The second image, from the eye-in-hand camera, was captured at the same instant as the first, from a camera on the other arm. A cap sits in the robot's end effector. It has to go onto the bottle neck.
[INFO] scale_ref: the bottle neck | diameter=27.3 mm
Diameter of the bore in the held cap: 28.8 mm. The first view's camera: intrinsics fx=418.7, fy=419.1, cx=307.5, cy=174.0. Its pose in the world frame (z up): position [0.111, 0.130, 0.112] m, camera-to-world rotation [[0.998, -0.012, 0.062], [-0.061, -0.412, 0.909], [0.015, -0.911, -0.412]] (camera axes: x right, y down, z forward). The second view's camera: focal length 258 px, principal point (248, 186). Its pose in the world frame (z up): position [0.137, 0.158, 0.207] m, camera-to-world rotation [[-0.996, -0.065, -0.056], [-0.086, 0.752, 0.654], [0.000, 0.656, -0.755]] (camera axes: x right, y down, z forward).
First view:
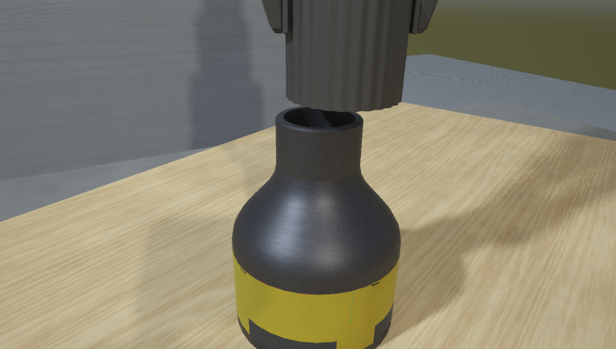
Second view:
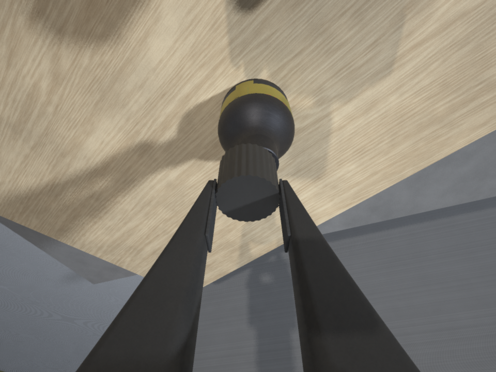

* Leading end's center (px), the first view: (343, 96)
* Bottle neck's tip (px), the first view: (319, 116)
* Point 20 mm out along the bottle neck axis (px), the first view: (321, 49)
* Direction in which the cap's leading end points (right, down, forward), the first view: [-0.01, 0.91, 0.41]
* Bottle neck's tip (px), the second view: (257, 165)
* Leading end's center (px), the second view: (247, 167)
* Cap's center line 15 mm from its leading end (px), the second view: (247, 183)
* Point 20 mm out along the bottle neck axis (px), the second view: (258, 186)
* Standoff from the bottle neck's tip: 7.2 mm
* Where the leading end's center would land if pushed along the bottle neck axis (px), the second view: (247, 160)
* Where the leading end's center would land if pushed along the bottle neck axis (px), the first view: (342, 119)
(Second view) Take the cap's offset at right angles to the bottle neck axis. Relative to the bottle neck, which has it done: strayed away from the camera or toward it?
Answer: toward
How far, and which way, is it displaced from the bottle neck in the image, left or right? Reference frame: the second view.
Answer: 6.3 mm left
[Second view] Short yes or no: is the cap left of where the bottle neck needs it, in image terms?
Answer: Yes
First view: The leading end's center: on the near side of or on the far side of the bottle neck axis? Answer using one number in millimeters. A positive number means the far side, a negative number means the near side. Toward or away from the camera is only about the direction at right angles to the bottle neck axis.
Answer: -2.4
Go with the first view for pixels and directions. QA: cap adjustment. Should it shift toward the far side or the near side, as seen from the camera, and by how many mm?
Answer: Far side, 2.4 mm
